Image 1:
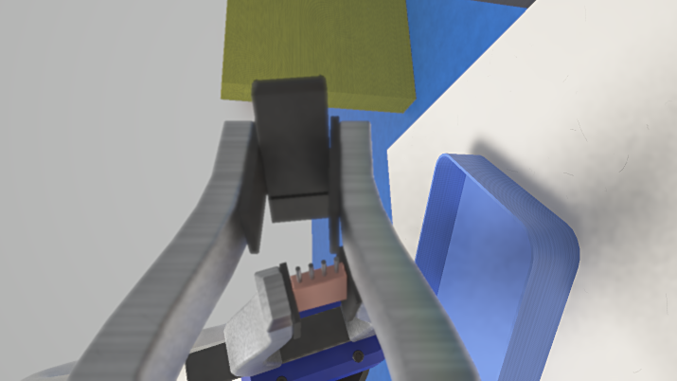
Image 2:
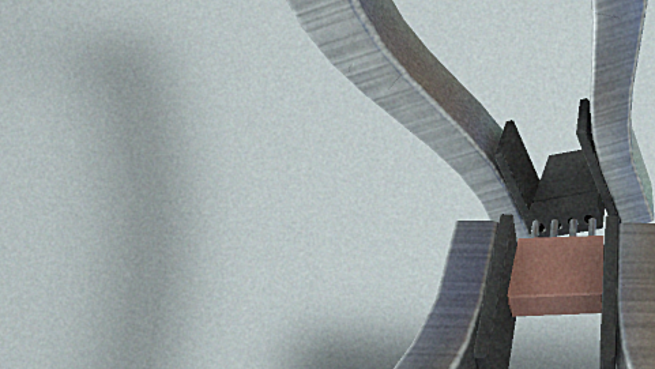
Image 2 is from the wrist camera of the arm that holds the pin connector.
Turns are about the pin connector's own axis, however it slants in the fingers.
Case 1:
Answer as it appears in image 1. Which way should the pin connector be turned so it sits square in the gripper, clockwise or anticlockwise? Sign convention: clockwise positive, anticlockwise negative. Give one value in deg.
-3
